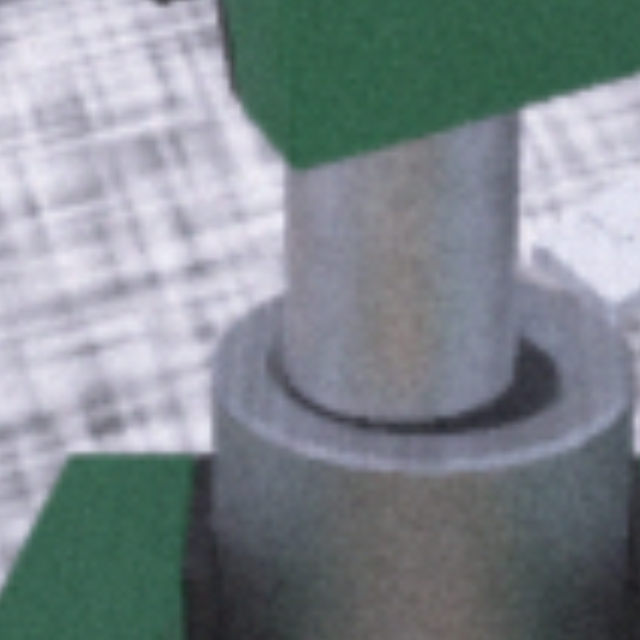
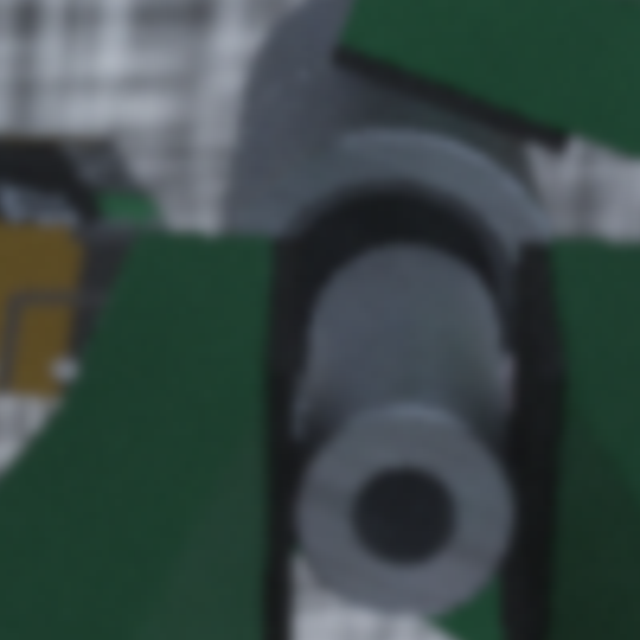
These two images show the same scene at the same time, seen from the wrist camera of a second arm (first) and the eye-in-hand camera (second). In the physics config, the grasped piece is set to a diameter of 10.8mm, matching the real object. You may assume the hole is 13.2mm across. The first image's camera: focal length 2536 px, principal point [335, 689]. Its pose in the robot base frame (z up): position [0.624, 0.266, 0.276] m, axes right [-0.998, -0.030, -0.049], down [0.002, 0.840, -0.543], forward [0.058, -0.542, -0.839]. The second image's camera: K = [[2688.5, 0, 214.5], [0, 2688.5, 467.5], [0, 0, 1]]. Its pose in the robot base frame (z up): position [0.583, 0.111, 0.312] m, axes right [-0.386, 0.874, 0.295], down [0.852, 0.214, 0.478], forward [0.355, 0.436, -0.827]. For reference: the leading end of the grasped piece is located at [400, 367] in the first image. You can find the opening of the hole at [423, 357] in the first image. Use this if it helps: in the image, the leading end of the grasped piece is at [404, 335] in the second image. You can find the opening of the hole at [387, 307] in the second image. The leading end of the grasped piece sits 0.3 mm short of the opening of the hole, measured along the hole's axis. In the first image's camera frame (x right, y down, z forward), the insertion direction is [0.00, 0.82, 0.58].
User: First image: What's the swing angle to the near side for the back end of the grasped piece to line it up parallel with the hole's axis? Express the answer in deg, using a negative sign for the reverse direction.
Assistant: +1
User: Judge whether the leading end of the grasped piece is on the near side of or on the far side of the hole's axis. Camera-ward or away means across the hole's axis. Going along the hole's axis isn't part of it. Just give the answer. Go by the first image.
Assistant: Near side
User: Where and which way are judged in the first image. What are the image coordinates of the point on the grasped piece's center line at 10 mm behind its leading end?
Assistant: [401, 168]
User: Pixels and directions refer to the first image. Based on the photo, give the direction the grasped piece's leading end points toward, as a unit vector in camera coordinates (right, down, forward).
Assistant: [0.01, 0.83, 0.56]
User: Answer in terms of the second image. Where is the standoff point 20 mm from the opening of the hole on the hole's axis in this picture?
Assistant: [394, 417]
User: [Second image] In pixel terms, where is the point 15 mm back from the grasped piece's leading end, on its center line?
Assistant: [404, 417]
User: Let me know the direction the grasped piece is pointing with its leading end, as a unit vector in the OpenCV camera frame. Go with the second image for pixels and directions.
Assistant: [0.07, -0.33, 0.94]
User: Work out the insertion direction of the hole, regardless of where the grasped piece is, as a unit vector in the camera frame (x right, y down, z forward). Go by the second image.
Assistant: [0.04, -0.34, 0.94]
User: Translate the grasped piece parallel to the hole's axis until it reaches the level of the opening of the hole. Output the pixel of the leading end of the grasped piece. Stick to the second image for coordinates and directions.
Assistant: [404, 334]
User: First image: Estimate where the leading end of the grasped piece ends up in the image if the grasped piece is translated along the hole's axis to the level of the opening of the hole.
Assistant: [400, 372]
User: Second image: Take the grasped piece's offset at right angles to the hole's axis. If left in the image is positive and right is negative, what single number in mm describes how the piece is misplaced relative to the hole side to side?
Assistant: -1 mm
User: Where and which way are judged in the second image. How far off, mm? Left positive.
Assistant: -1 mm
